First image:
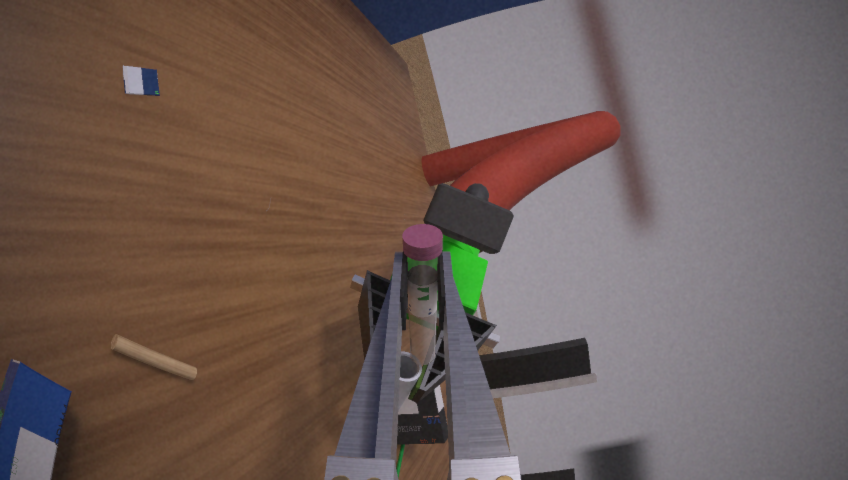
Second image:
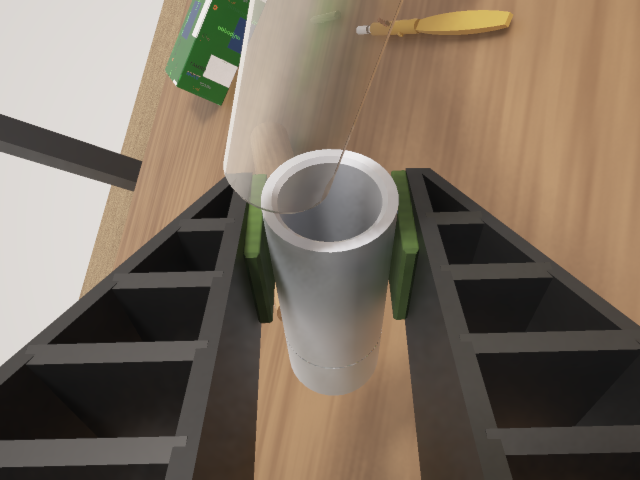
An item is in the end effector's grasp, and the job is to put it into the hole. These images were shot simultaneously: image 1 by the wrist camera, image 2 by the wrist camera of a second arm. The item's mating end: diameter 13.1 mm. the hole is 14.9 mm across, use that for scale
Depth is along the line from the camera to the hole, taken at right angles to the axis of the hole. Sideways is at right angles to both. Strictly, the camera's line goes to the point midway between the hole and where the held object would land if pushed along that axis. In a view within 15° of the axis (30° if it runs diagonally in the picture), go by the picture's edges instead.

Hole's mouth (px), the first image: [405, 366]
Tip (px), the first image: [422, 356]
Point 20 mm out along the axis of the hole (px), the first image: [415, 346]
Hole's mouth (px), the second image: [329, 196]
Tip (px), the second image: [276, 177]
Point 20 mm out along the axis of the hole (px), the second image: [326, 73]
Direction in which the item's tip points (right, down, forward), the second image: [-0.27, 0.64, 0.72]
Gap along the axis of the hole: 8.7 mm
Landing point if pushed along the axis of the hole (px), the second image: [283, 223]
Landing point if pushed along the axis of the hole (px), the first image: [418, 364]
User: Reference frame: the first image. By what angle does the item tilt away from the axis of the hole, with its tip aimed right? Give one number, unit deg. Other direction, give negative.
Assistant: +16
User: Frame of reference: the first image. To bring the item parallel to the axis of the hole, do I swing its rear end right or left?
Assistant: Right
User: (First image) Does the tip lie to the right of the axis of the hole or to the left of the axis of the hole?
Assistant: Right
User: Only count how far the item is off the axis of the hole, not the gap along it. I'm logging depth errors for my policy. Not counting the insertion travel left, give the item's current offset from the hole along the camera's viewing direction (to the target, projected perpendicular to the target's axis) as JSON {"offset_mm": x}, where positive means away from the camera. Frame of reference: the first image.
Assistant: {"offset_mm": 5.2}
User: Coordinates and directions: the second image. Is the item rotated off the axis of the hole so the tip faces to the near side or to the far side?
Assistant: Near side
